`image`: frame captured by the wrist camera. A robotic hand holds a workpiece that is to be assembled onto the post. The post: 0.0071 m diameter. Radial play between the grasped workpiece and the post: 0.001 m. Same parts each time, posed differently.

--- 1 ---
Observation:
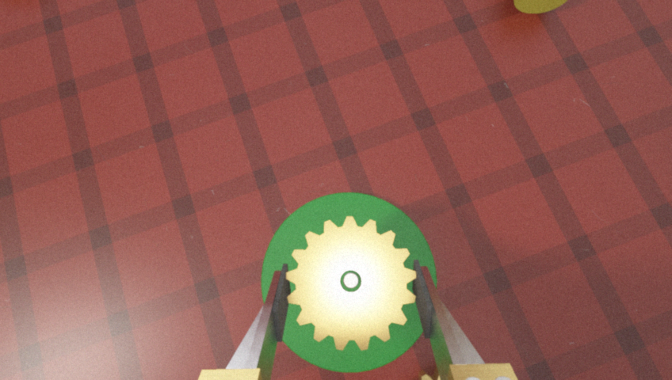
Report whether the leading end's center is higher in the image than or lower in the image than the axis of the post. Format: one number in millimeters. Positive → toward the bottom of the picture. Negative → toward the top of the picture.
0.0
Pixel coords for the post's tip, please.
[350, 280]
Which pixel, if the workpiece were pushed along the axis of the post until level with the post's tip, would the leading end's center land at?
[350, 280]

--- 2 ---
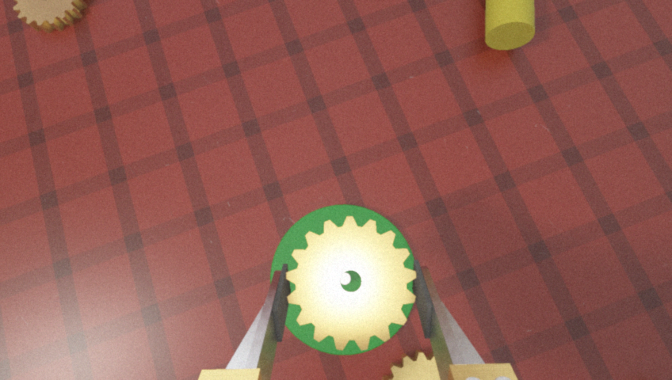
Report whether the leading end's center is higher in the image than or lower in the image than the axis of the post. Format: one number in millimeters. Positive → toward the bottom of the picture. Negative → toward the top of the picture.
+0.6
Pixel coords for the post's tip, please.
[344, 278]
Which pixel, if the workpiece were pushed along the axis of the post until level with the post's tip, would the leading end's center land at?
[350, 279]

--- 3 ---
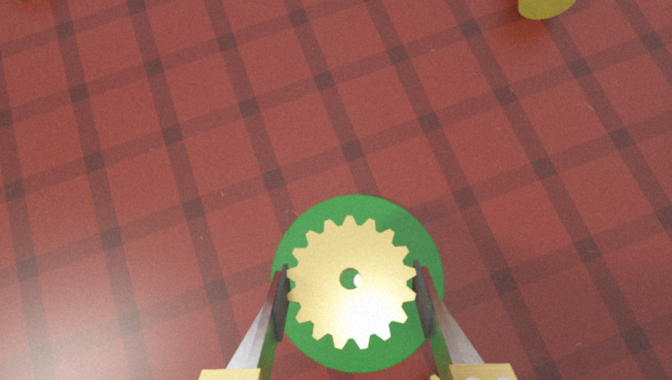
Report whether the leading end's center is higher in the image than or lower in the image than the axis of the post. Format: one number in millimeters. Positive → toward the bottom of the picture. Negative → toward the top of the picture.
+0.2
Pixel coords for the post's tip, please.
[360, 280]
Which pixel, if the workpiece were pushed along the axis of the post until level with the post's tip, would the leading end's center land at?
[351, 281]

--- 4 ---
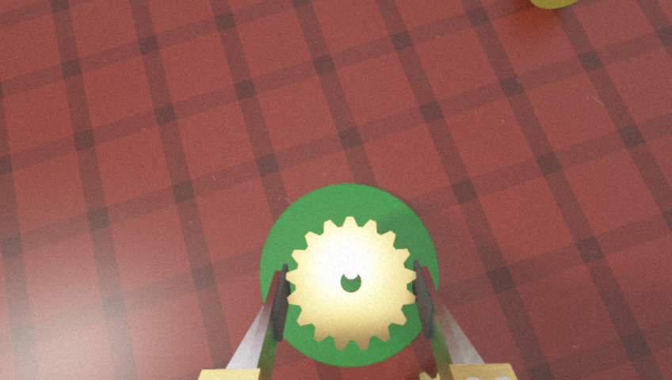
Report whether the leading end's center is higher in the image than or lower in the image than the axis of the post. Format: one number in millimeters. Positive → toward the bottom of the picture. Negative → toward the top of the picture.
+3.8
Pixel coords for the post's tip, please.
[350, 271]
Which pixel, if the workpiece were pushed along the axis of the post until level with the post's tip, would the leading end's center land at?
[350, 280]

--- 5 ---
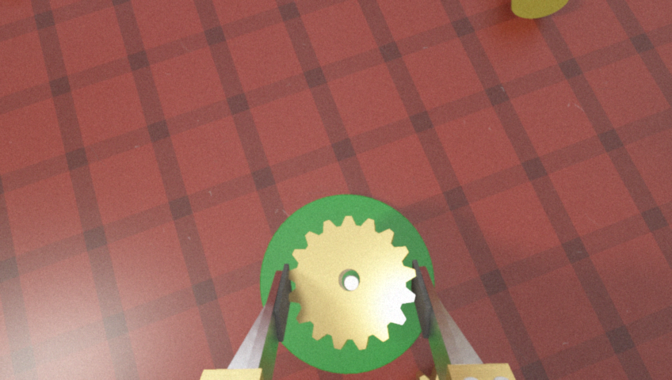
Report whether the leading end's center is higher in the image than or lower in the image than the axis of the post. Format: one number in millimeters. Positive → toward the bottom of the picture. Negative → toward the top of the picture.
-1.3
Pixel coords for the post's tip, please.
[351, 283]
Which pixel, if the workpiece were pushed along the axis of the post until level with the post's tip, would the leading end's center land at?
[351, 280]

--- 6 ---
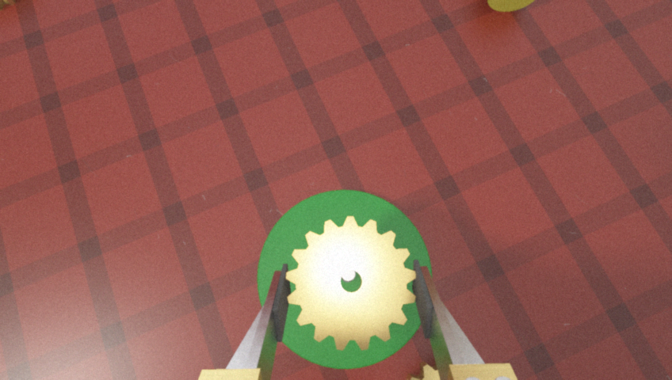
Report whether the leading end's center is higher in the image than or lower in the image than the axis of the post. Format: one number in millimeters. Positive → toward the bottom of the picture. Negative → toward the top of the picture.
+3.5
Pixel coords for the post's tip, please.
[348, 273]
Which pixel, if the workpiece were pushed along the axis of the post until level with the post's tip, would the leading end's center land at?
[349, 281]

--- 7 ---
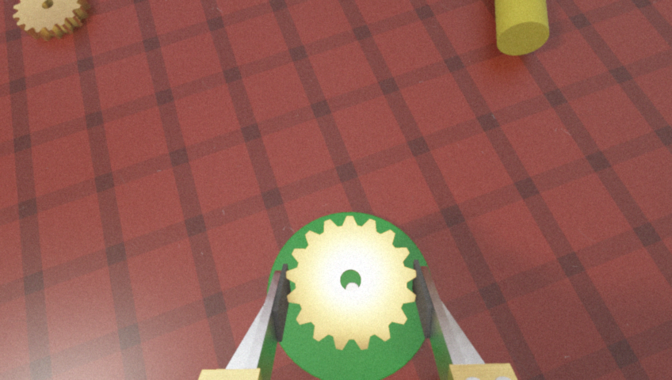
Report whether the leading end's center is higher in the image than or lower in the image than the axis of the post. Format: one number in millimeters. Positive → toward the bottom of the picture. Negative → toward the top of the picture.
-1.5
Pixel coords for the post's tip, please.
[352, 289]
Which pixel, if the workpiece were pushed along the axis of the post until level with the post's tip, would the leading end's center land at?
[350, 286]

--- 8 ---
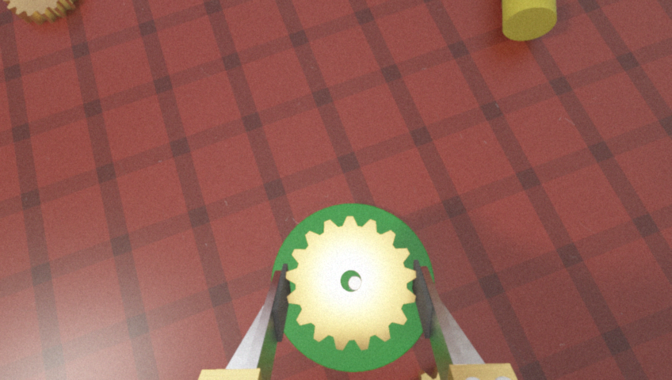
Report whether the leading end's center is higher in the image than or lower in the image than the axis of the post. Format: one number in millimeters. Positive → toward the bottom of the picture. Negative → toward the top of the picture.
-0.1
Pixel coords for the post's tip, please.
[355, 283]
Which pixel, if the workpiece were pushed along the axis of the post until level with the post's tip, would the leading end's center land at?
[350, 282]
